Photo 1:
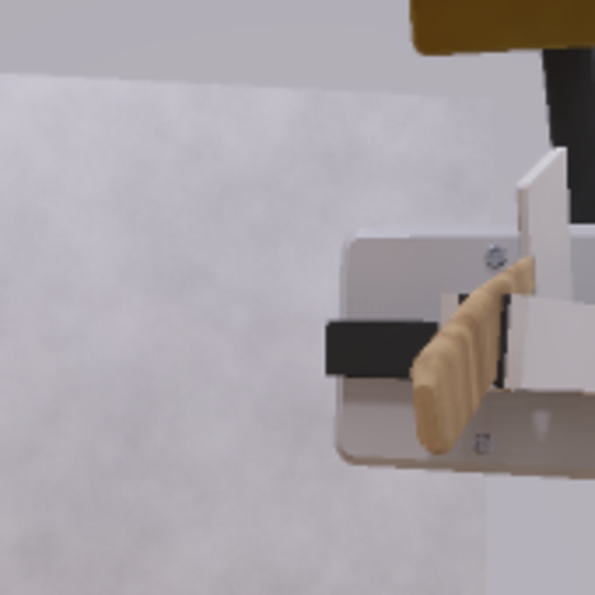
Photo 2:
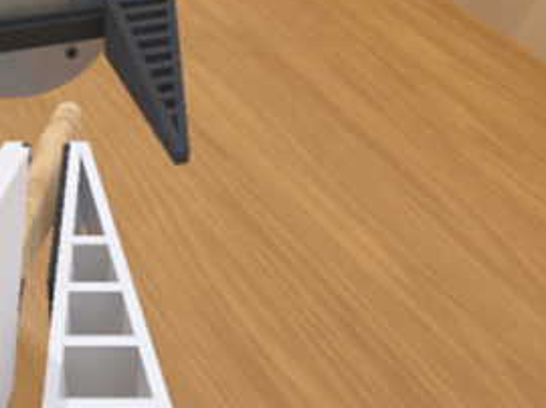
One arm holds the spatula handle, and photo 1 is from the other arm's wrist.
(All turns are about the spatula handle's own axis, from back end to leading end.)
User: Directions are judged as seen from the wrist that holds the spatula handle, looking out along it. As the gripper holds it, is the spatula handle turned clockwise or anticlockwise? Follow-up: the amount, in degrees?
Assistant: 5.4° clockwise
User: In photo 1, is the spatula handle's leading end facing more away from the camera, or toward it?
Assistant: Toward
